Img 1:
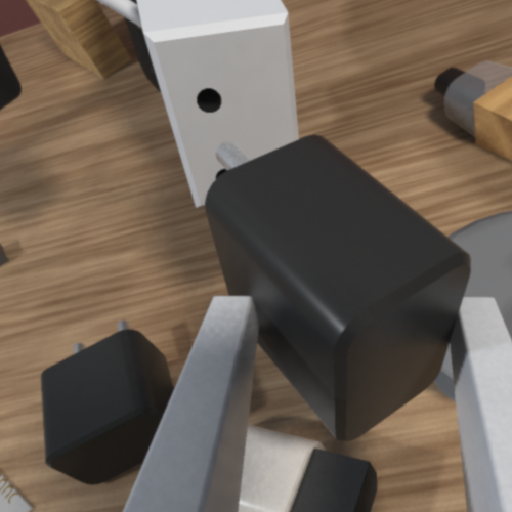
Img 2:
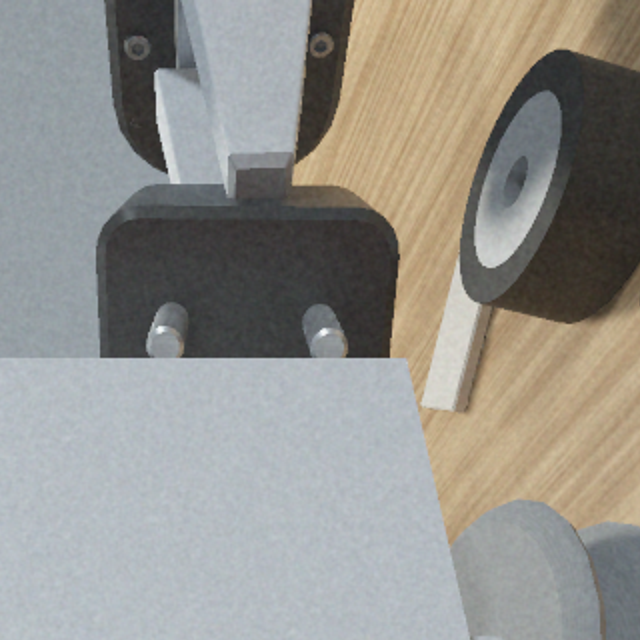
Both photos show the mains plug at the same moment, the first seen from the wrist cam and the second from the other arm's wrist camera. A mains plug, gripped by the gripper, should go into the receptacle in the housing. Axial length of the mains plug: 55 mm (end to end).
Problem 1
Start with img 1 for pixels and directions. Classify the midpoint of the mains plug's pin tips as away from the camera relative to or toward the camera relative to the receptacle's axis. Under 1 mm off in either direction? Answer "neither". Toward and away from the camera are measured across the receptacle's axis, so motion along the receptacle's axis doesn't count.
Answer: Away

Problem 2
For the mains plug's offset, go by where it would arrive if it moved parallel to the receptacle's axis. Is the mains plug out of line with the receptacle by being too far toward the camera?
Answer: No

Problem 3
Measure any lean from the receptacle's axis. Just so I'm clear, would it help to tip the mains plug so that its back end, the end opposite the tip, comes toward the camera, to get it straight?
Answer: Yes

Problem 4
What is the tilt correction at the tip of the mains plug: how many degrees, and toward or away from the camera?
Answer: 3.2° away from the camera

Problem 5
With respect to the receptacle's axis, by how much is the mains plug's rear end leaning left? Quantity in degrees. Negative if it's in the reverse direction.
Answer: -19.6
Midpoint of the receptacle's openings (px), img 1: (218, 141)
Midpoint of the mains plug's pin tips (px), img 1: (232, 190)
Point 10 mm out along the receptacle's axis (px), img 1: (226, 167)
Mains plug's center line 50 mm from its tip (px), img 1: (384, 344)
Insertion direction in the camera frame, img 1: [-0.31, -0.77, 0.55]
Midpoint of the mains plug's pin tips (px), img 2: (246, 347)
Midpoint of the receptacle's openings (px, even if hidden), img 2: (229, 427)
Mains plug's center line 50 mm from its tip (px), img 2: (243, 280)
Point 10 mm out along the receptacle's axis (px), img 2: (227, 373)
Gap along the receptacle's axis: 15.1 mm
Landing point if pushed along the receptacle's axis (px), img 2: (251, 426)
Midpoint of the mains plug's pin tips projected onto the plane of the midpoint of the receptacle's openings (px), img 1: (220, 151)
